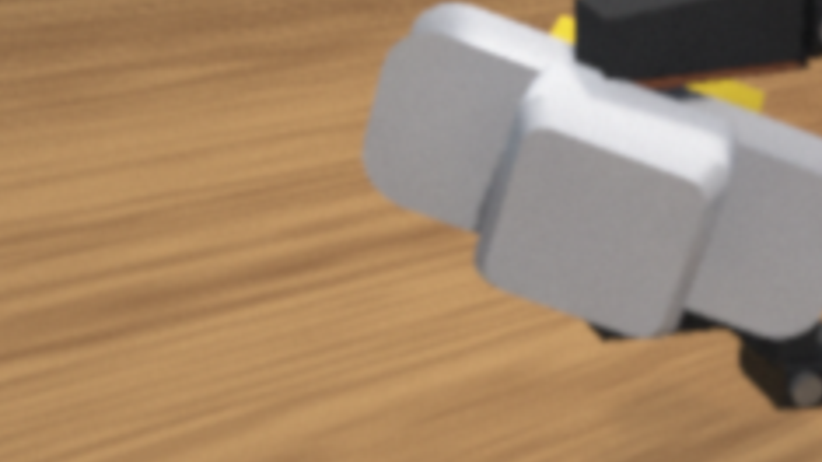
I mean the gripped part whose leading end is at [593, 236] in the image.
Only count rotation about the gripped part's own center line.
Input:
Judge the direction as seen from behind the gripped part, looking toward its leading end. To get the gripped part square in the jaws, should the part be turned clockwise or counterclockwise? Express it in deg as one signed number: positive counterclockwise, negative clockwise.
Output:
-17

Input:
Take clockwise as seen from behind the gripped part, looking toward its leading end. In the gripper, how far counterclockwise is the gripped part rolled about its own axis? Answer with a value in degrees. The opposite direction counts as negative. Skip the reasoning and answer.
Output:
17

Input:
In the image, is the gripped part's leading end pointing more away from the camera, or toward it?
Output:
toward

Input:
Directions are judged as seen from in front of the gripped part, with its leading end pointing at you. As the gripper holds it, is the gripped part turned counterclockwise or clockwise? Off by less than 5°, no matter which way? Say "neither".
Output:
clockwise
